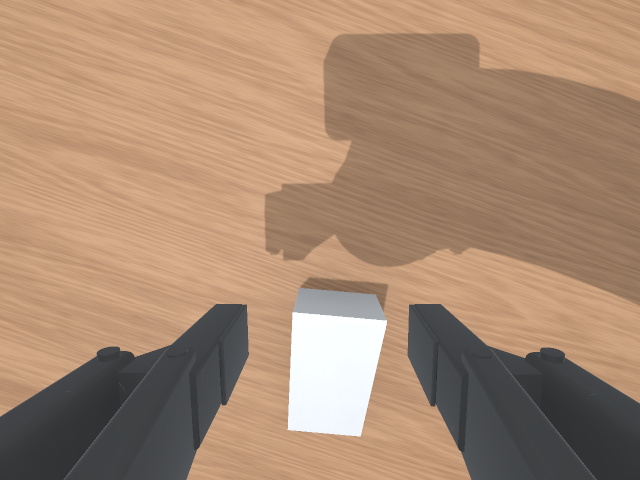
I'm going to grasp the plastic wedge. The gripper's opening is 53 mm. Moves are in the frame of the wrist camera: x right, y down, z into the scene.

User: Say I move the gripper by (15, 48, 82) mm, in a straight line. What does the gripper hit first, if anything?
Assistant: The plastic wedge

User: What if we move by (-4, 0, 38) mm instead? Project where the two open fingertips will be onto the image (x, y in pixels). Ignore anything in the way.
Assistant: (256, 309) and (379, 309)

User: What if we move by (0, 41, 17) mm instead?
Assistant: (256, 426) and (397, 427)

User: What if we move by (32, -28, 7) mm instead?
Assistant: (343, 245) and (495, 245)

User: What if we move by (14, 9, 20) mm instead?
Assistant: (294, 341) and (432, 342)

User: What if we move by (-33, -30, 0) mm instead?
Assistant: (149, 241) and (309, 240)

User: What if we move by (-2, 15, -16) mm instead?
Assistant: (229, 394) and (413, 395)
